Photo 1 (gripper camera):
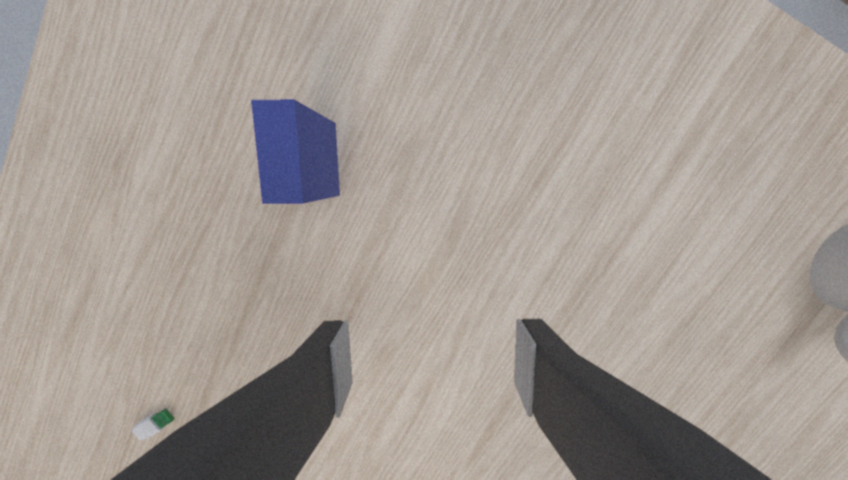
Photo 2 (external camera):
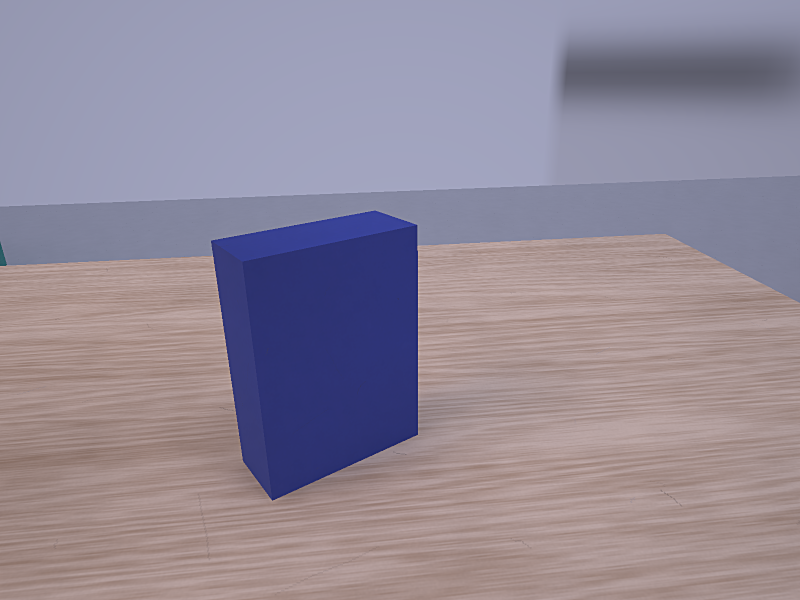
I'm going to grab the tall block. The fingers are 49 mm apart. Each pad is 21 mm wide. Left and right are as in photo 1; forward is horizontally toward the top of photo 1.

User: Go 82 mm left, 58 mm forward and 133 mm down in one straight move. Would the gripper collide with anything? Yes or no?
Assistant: Yes
